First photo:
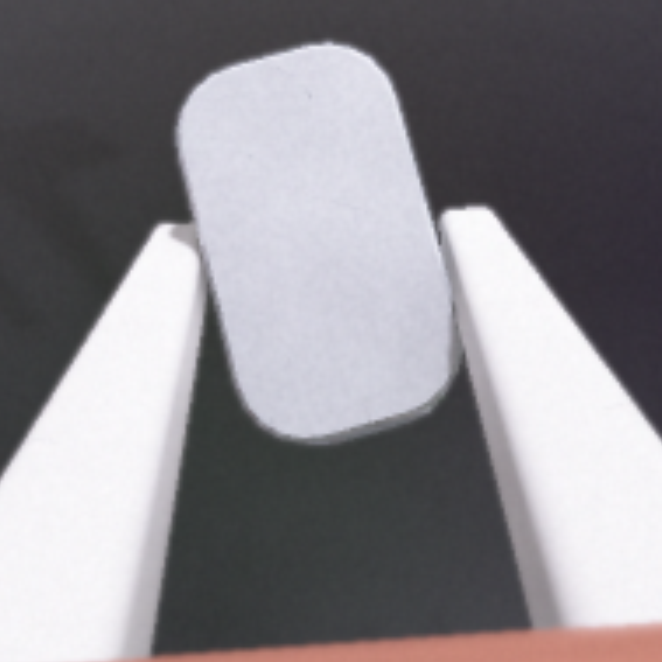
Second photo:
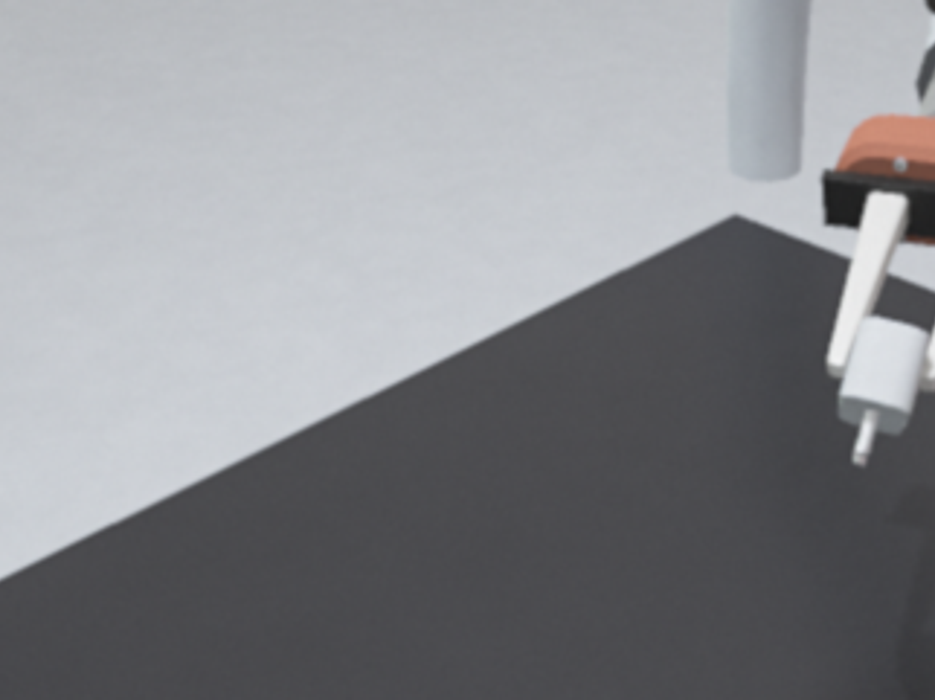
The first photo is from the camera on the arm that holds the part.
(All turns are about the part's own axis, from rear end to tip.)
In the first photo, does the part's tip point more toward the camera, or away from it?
Away
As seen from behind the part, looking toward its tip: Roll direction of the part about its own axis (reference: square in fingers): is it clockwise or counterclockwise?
Counterclockwise
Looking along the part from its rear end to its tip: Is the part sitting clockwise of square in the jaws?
No
